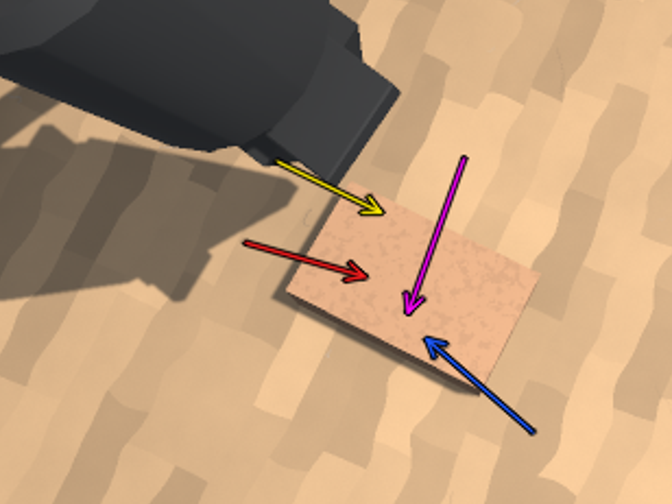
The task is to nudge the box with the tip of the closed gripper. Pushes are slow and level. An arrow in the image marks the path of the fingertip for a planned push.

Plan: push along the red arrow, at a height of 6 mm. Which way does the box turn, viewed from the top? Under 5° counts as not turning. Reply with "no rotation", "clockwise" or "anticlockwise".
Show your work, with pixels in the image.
The push goes from (245, 242) to (364, 276).
In the image, it goes mostly right.
The center of mass is at (415, 289).
The push's line passes through the center of mass.
Pushing right, through the center of mass, slides it with almost no turn.
Answer: no rotation
